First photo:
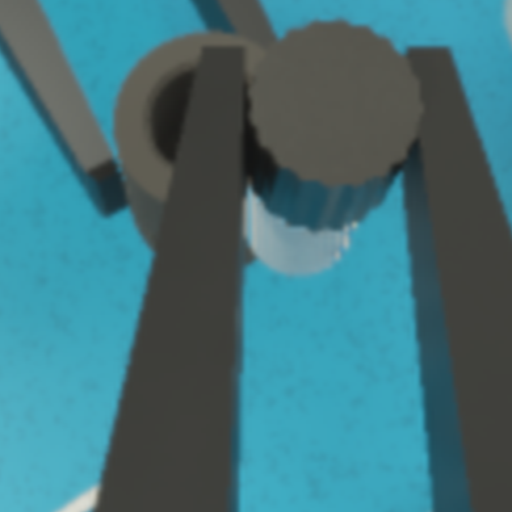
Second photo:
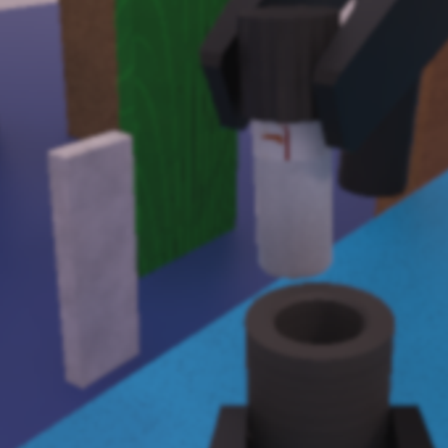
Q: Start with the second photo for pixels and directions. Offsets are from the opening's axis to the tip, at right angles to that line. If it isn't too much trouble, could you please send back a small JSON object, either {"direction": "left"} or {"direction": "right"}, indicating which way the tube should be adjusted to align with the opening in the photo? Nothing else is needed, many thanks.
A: {"direction": "right"}
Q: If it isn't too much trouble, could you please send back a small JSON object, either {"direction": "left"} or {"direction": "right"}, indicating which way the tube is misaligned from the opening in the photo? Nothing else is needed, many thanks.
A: {"direction": "left"}
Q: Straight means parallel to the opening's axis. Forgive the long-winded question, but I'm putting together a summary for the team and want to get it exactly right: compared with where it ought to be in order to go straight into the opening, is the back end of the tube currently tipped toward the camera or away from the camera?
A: Away
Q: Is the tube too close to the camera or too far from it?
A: Too far
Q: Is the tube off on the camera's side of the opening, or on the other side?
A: the other side
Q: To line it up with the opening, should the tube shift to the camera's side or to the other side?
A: the camera's side
